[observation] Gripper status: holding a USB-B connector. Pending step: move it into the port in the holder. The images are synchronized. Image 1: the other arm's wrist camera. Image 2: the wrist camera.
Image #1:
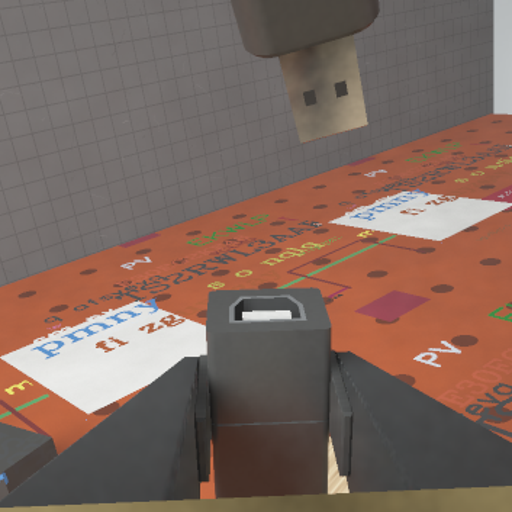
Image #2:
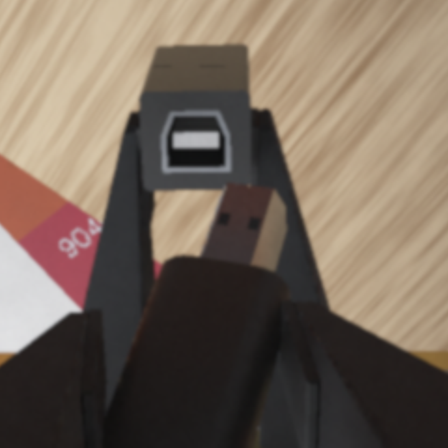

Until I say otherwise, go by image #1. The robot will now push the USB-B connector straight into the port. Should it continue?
No. Tilt the USB-B connector's tail end 12° to the right and 28° away from the viewer, pivoting on its tip. Shift the USB-B connector 7.8 mm to the left and 1.2 mm toward the viewer. Then slide it straight in.
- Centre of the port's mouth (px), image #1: x=266, y=308
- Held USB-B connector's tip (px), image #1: x=329, y=117
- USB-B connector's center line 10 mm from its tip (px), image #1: x=313, y=40
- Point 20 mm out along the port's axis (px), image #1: x=263, y=154
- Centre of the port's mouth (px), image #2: x=195, y=141
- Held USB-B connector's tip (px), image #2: x=252, y=204
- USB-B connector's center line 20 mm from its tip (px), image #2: x=208, y=344
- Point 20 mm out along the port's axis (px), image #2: x=188, y=196
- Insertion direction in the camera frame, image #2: [0.05, -0.45, 0.89]
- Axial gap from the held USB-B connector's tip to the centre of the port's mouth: 24.0 mm
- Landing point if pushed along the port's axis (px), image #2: x=251, y=137
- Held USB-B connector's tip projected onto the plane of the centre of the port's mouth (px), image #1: x=325, y=305
